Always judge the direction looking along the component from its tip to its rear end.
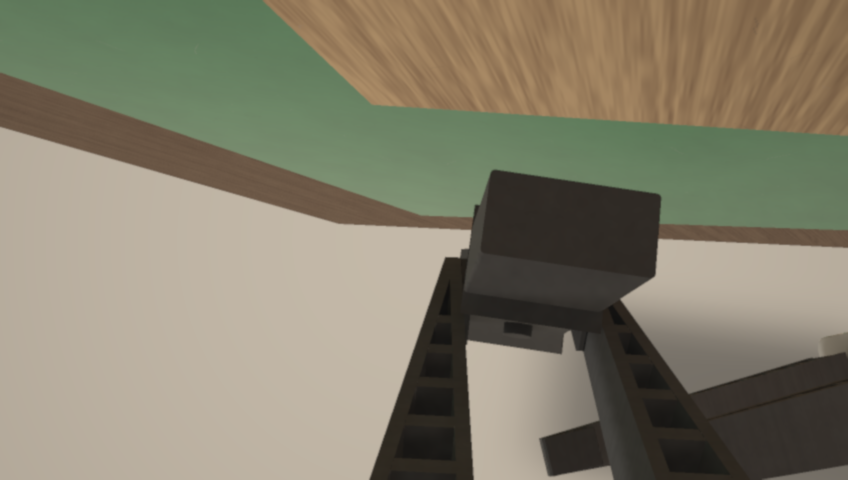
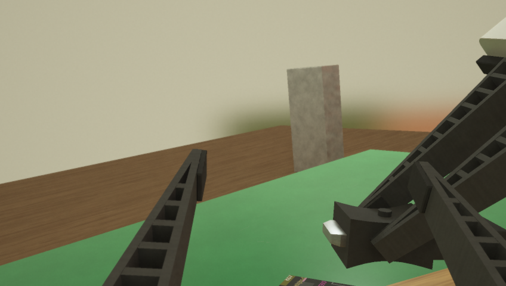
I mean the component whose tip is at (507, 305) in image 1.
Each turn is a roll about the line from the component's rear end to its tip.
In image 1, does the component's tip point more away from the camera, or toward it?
away
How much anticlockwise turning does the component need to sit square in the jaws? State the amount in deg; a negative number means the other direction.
-5
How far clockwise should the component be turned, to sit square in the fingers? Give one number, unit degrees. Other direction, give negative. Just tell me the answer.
5
